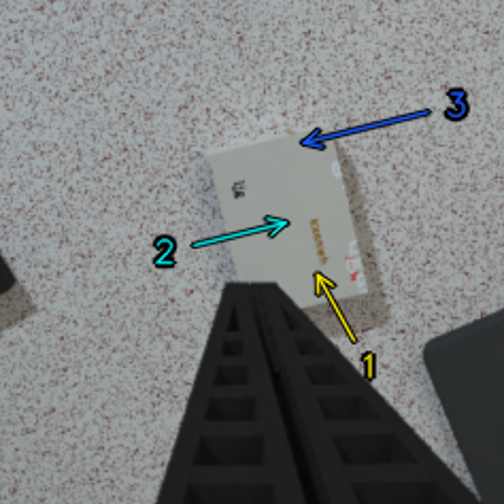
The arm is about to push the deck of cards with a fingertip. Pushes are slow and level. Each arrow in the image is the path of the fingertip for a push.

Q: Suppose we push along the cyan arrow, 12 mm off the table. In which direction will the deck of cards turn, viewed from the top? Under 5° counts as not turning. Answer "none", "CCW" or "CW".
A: none
